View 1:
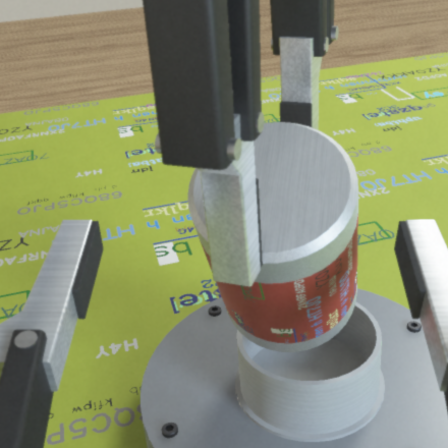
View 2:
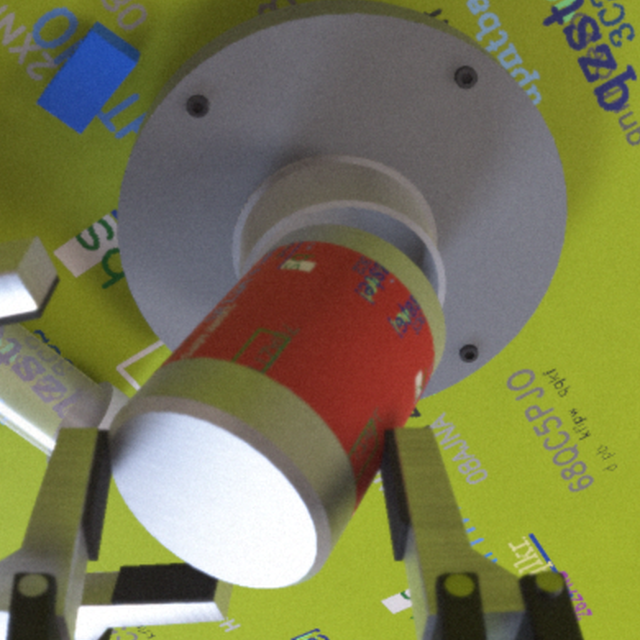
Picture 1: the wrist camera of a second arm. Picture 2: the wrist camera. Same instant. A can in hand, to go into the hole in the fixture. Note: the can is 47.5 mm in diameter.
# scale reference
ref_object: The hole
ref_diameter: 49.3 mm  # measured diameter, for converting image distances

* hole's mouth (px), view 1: (308, 332)
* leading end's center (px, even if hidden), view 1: (290, 290)
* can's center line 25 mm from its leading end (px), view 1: (284, 256)
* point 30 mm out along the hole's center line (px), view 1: (307, 264)
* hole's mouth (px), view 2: (343, 294)
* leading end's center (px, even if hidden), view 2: (351, 310)
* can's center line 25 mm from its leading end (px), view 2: (306, 372)
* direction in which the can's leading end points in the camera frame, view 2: [0.47, -0.58, 0.66]
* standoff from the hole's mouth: 18 mm
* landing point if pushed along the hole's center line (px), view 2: (344, 271)
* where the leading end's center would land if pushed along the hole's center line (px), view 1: (291, 329)

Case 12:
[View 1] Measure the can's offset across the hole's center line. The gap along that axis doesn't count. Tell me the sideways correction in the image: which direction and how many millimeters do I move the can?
Right, 6 mm

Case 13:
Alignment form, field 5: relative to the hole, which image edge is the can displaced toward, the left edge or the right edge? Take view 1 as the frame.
Left edge

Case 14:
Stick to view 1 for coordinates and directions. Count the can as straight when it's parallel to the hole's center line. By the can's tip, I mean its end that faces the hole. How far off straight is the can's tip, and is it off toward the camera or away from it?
28.3°, away from the camera

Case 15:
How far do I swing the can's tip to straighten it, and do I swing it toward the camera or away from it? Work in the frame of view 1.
28.3°, toward the camera

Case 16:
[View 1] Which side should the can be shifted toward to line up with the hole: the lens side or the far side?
the lens side

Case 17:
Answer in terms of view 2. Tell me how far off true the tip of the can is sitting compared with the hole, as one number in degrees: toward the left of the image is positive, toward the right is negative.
-28.4°

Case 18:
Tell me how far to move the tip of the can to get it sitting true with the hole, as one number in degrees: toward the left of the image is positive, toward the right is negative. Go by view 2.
28.4°
